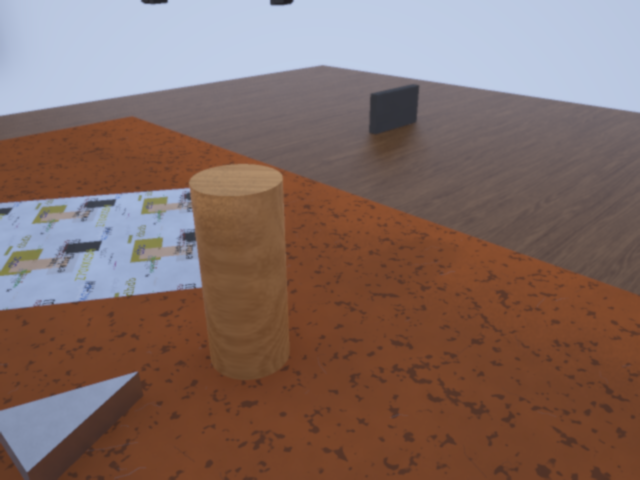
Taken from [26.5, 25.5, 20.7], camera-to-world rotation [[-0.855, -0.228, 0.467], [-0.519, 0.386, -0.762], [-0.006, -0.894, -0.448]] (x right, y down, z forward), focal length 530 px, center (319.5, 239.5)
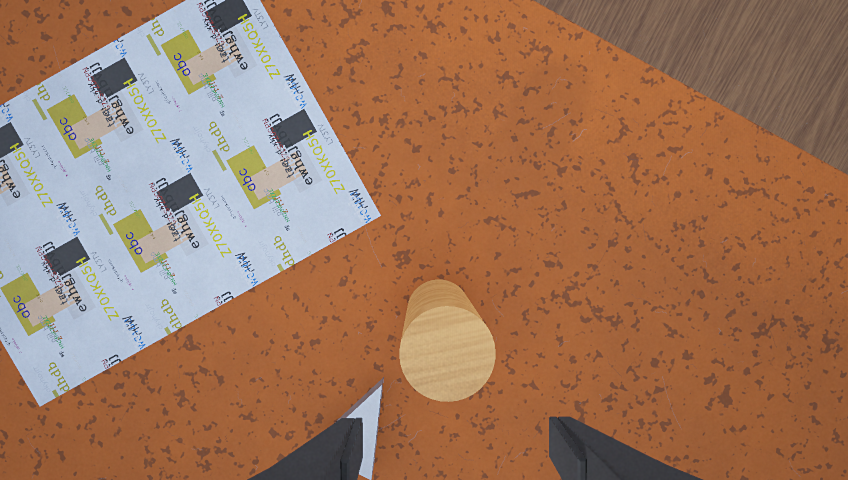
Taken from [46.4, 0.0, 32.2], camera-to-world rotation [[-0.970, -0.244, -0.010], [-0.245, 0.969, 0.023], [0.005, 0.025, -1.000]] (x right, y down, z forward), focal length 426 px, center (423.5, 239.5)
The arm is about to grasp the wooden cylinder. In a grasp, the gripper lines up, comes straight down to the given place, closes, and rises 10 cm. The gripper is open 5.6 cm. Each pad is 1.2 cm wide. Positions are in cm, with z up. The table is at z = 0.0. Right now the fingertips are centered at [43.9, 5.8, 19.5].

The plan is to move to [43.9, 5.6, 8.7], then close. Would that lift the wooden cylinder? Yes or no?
Yes
